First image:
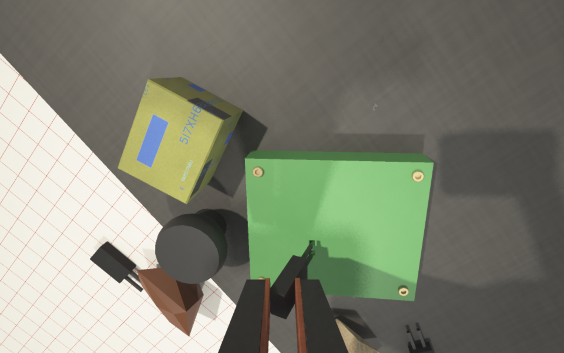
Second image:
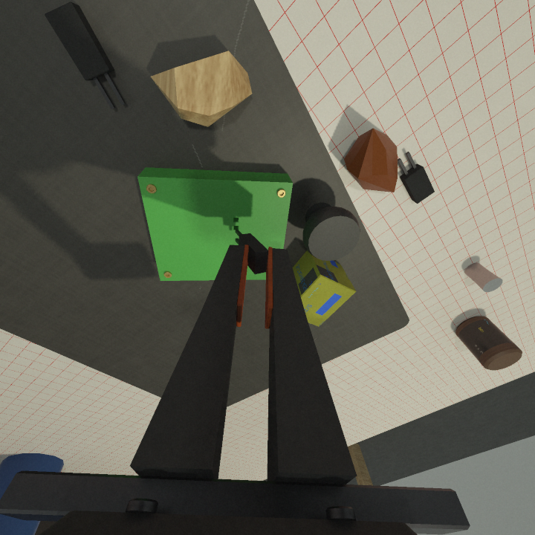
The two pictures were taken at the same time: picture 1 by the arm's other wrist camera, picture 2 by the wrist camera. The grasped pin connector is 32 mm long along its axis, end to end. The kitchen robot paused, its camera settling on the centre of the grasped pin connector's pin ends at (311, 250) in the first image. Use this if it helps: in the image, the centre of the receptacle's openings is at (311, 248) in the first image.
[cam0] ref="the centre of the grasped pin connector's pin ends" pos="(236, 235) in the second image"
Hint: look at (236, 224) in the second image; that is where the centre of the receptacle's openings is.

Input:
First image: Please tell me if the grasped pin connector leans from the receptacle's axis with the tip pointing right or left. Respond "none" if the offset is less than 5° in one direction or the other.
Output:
right
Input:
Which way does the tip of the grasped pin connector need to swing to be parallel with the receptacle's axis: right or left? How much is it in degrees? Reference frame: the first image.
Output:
18.5° left
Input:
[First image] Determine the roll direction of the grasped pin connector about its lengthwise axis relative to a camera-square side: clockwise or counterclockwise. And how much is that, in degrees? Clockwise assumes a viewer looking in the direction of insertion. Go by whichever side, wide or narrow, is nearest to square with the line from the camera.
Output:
24.6° counterclockwise
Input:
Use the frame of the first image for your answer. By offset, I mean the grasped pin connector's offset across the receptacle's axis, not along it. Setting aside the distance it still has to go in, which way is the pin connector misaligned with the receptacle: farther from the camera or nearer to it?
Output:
Nearer
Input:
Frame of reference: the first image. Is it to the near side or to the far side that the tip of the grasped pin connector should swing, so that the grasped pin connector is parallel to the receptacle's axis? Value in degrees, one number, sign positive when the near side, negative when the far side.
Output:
-8.3
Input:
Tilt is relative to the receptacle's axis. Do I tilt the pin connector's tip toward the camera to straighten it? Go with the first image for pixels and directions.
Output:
No.
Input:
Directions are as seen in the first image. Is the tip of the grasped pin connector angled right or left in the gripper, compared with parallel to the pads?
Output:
right
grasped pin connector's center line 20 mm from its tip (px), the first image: (291, 281)
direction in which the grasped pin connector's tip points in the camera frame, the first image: [0.43, -0.40, 0.81]
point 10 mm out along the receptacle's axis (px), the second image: (236, 233)
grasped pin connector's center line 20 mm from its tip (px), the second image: (250, 250)
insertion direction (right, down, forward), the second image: [-0.11, -0.60, 0.79]
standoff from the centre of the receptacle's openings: 7.0 mm
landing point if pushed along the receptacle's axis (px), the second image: (236, 228)
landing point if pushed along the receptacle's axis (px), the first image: (311, 242)
